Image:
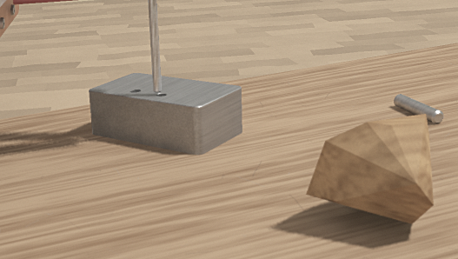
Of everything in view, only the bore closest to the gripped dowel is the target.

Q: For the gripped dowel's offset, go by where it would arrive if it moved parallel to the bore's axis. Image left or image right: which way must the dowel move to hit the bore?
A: Image right
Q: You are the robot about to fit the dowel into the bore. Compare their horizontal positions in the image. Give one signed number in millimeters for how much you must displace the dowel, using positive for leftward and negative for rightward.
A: -1.7 mm
